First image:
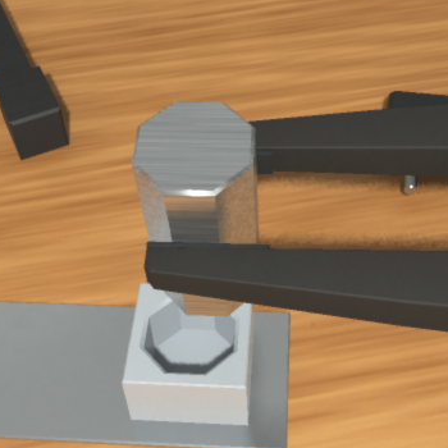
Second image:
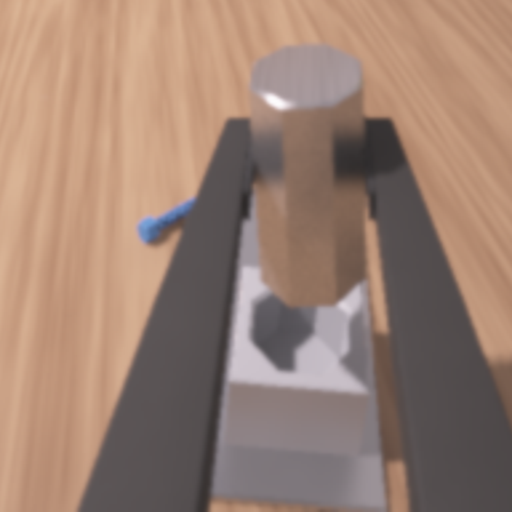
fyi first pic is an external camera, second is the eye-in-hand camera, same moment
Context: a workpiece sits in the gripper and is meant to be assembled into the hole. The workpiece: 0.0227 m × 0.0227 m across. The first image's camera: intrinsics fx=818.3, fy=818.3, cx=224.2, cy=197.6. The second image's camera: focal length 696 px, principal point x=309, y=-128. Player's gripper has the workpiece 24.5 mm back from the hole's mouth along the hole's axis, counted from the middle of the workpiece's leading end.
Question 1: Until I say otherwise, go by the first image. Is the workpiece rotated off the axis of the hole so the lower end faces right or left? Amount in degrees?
Right, 1.4 deg
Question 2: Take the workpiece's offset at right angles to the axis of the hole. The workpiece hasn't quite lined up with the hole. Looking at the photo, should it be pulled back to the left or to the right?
It should be pulled back to the left.
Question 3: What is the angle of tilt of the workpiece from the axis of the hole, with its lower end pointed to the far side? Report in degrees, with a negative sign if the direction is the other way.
7.8
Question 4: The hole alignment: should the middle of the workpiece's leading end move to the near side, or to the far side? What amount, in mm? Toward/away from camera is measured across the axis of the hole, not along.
Far side, 1.1 mm
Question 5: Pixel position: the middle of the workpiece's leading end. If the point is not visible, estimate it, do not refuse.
x=210, y=273
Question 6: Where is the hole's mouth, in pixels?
x=190, y=332
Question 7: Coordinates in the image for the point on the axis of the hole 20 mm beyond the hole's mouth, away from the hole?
x=184, y=285
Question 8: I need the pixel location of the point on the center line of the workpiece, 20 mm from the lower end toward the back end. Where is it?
x=204, y=227
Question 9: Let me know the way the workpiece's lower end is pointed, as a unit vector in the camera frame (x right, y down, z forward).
[0.05, 0.58, 0.81]
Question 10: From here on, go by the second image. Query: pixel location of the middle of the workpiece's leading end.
x=313, y=264
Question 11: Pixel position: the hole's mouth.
x=301, y=323
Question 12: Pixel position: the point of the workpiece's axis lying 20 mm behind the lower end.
x=310, y=189
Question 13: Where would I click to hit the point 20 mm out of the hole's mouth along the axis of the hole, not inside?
x=310, y=256
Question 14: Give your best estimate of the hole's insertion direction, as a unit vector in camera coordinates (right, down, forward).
[-0.11, 0.96, 0.27]
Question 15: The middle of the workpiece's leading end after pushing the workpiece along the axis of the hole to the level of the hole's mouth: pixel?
x=301, y=349
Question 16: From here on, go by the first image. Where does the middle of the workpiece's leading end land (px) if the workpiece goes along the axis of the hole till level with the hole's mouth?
x=216, y=332
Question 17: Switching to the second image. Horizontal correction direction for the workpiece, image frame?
left
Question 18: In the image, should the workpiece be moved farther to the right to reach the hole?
No
